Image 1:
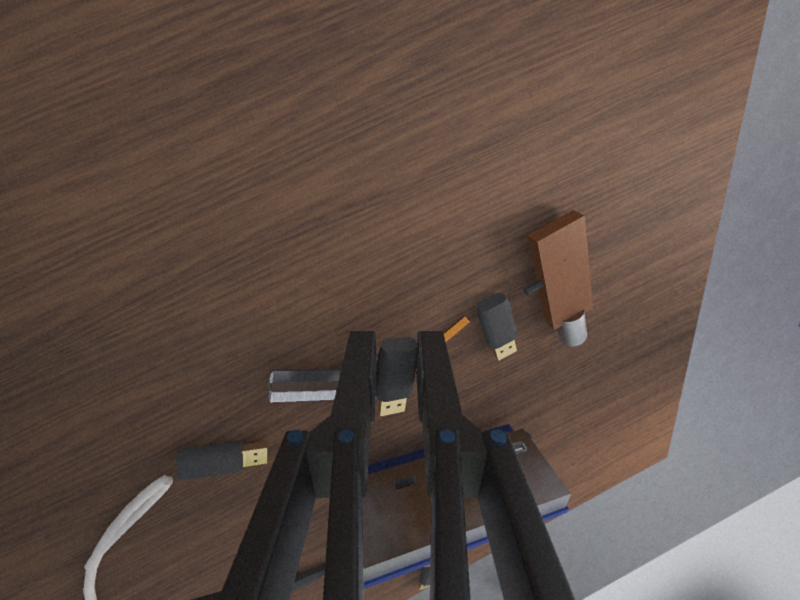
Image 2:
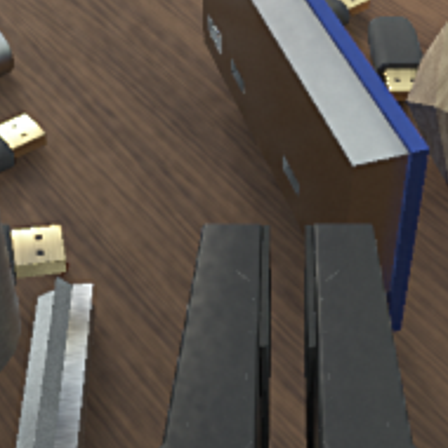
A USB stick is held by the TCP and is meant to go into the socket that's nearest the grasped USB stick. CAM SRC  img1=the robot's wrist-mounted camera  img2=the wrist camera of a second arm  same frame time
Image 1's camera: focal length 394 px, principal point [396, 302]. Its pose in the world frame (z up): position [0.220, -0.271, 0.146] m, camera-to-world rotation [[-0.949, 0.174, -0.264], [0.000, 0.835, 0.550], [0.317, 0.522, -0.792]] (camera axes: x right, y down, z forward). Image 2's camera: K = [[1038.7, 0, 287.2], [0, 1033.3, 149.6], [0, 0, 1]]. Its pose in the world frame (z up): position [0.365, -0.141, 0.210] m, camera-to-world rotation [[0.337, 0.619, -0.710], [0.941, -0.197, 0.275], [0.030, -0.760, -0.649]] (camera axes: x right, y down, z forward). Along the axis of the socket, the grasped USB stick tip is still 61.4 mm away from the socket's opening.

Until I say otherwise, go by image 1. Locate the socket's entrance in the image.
[405, 482]
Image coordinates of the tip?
[391, 410]
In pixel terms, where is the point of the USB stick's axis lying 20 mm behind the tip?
[395, 380]
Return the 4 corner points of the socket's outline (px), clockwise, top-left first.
[393, 482], [414, 475], [417, 483], [396, 489]
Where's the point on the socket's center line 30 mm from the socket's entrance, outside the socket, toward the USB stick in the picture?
[406, 448]
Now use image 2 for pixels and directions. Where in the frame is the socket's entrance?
[290, 176]
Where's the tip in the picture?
[63, 248]
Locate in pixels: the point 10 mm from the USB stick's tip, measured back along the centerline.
[21, 253]
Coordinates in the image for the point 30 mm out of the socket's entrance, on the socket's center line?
[180, 199]
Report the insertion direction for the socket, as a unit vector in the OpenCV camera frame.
[0.94, -0.20, 0.28]
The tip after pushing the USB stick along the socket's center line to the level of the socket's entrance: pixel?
[301, 195]
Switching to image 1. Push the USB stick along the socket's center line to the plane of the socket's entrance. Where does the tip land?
[392, 486]
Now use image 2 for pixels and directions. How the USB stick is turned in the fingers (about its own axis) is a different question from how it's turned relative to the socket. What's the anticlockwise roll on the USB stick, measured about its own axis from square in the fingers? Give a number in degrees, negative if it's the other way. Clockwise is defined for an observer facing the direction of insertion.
18.3
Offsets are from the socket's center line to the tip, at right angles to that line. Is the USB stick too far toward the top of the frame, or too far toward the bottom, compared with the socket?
Too far toward the bottom
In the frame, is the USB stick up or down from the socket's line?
It's down from the line in the frame.
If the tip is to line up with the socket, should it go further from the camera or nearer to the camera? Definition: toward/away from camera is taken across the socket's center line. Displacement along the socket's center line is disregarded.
further
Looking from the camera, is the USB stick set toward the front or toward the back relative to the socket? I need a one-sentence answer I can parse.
It is set toward the front.
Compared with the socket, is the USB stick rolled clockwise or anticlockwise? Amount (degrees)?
0.1° clockwise
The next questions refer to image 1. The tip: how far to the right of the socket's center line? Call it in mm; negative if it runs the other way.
-7.5
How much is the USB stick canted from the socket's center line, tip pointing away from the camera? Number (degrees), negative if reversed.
1.5
